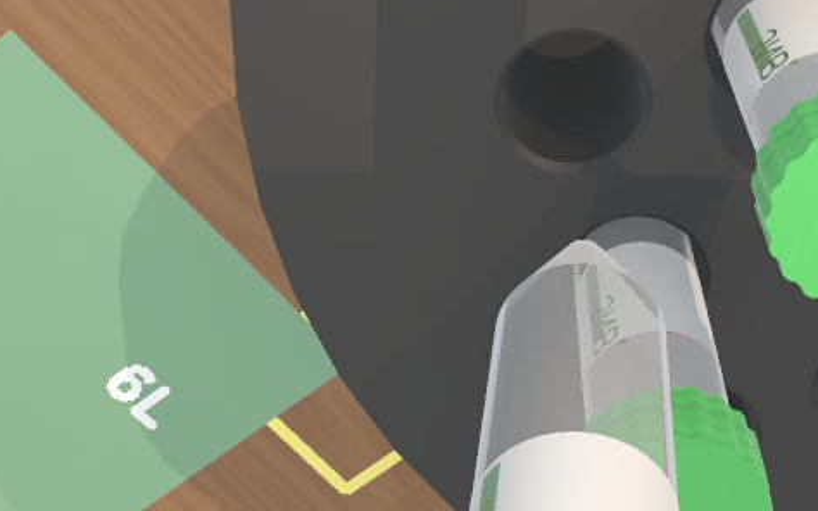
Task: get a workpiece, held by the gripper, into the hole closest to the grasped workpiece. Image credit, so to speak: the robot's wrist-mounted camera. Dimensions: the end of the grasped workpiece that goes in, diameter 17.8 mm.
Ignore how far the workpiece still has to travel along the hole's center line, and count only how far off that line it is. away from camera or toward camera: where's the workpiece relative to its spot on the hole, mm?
away from camera, 4.0 mm
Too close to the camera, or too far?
Too far.
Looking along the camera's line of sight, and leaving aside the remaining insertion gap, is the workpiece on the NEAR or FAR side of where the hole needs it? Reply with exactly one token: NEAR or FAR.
FAR
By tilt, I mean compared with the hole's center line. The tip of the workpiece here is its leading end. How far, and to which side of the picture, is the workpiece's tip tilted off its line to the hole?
4° to the right
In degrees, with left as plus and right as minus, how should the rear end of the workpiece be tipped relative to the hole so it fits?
-4°
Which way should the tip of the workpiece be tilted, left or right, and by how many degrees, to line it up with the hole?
Left, 4 degrees
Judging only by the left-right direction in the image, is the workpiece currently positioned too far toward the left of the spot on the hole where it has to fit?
Yes
